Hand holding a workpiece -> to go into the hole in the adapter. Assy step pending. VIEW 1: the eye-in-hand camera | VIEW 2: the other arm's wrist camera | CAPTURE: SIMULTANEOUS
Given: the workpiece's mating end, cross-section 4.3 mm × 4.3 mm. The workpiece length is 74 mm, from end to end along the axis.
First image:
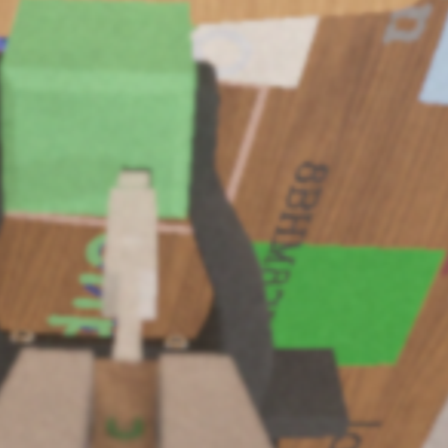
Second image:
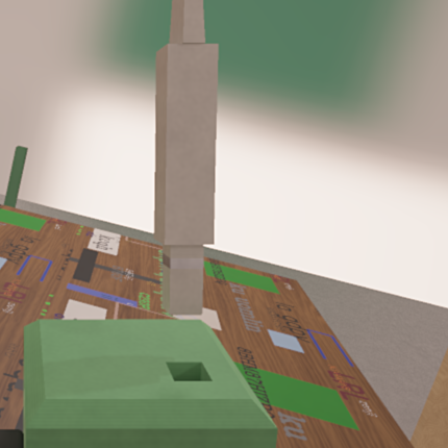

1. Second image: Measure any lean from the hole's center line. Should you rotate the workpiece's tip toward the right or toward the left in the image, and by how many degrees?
Toward the left, 3°
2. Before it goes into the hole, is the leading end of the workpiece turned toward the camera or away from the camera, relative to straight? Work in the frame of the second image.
toward
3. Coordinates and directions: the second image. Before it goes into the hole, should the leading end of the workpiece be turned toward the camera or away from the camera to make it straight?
away
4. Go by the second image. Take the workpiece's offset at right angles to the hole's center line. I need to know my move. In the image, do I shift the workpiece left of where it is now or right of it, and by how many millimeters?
Right of it, 1.4 mm
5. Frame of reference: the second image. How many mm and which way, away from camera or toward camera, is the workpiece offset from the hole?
3.4 mm away from the camera.
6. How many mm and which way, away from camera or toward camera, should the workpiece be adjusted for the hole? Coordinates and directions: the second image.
3.4 mm toward the camera.
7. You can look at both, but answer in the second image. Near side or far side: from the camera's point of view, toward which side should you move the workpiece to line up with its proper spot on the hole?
Near side
